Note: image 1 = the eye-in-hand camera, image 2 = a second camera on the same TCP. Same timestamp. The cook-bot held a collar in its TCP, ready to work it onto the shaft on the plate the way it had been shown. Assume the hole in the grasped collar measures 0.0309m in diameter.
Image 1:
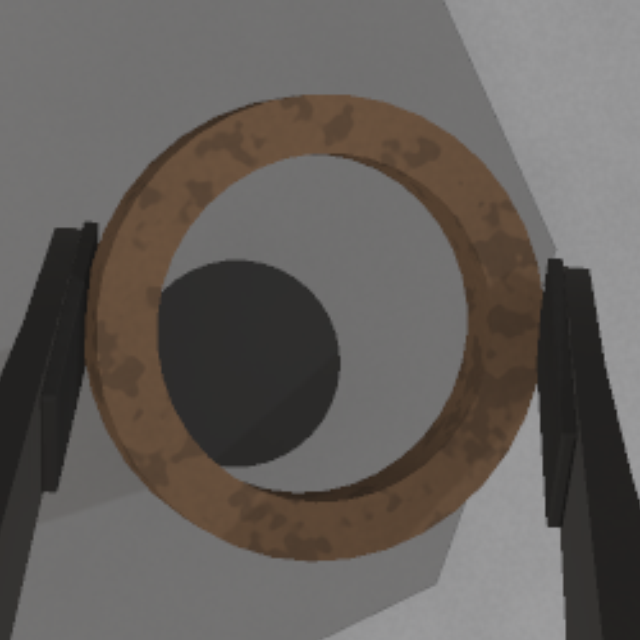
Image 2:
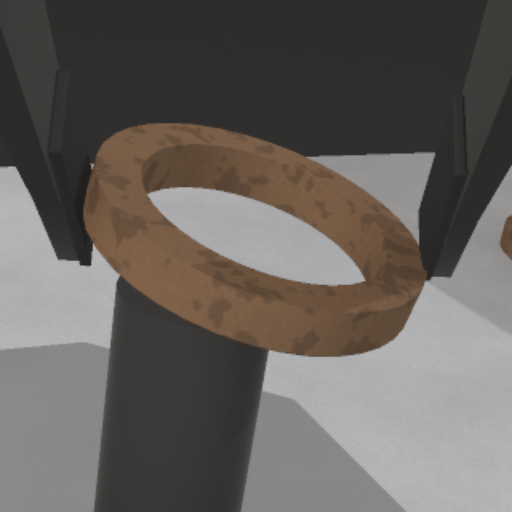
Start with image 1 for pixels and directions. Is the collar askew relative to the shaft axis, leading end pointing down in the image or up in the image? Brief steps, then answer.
Leading end at x=308, y=323
10 mm back along its center line: x=341, y=330
If it were straight, that would be at x=322, y=316
The difference has a component of 14.1 px down in the image
At about 11.55 px/mm, that's 14.1 / 11.55 = 1.2 mm
Its rear end leans asin(1.2 / 10) = 7° that way, so its leading end points up in the image
Final answer: up
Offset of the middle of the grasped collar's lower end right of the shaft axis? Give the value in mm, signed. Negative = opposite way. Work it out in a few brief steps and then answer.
Leading end at x=308, y=323, shaft at x=237, y=363
Gap along the axis ≈ 4.4 mm
Pushed straight on, it lands at x=303, y=326
Its miss has a component of 65.4 px right
Scale that way ≈ 10.79 px/mm
Offset = 65.4 / 10.79 = 6.1 mm
Final answer: 6.1
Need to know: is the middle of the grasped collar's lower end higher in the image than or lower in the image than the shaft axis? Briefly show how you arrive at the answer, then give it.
Leading end at x=308, y=323, shaft at x=237, y=363
Gap along the axis ≈ 4.4 mm
Pushed straight on, it lands at x=303, y=326
Its miss has a component of 37.5 px up in the image
Scale that way ≈ 10.8 px/mm
Offset = 37.5 / 10.8 = 3.5 mm
Final answer: higher
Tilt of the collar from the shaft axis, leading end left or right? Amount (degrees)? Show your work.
Leading end at x=308, y=323
10 mm back along its center line: x=341, y=330
If it were straight, that would be at x=322, y=316
The difference has a component of 19.7 px right
At about 11.49 px/mm, that's 19.7 / 11.49 = 1.7 mm
Its rear end leans asin(1.7 / 10) = 10° that way, so its leading end points left
Final answer: left, 10°
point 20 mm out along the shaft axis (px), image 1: x=257, y=352
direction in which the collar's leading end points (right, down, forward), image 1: [-0.36, -0.01, 0.93]
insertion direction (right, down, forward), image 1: [-0.19, 0.11, 0.97]
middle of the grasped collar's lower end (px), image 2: x=251, y=254
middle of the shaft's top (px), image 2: x=197, y=293
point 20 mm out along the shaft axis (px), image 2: x=219, y=131
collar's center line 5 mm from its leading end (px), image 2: x=264, y=219
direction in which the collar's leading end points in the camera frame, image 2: [-0.38, 0.78, 0.51]
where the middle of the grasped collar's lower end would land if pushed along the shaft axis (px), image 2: x=246, y=287
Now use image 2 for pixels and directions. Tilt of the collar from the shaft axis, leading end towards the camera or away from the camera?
away
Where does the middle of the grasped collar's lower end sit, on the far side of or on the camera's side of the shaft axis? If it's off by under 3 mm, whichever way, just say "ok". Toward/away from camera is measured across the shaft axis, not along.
far side
